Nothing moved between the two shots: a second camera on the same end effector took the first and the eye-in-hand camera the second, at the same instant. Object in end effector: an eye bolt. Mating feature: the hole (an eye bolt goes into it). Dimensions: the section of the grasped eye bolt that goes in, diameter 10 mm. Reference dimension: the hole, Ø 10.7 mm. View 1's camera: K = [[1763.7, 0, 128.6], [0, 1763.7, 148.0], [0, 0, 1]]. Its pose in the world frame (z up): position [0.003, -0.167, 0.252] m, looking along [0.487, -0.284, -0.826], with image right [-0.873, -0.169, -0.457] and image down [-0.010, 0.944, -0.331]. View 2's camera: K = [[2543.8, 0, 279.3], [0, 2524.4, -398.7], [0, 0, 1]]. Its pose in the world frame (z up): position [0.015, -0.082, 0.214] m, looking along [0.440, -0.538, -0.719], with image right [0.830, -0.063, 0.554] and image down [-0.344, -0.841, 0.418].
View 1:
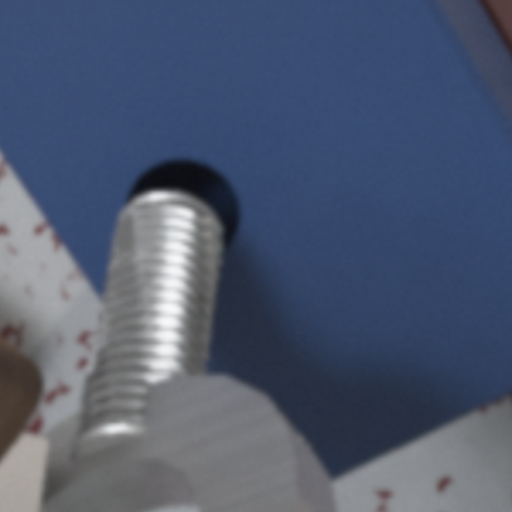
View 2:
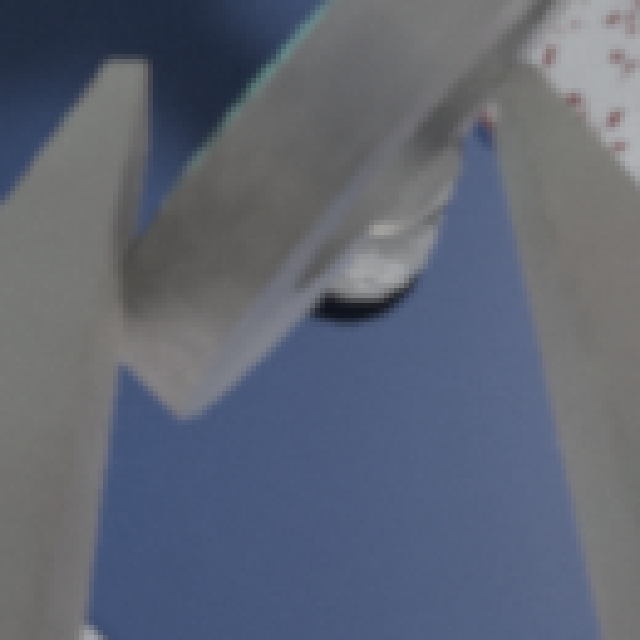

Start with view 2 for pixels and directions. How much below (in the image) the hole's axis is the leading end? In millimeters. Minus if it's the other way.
-1.4

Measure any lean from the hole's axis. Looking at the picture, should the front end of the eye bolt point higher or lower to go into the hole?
higher

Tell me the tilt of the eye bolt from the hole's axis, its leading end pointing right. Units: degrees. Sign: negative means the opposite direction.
3

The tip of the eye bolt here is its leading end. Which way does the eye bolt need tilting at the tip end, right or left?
Left

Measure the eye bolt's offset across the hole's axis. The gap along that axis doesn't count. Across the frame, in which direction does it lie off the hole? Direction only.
right

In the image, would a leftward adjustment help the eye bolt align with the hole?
Yes
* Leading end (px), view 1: (170, 230)
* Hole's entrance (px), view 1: (182, 213)
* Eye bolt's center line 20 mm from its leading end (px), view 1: (143, 385)
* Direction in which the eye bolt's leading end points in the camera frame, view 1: [0.13, -0.61, 0.79]
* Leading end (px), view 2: (359, 224)
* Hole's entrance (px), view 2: (346, 242)
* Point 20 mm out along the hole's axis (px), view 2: (374, 299)
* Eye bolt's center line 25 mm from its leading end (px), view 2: (371, 158)
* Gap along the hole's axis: 1.5 mm
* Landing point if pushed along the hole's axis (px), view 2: (357, 220)
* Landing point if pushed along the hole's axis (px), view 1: (171, 224)
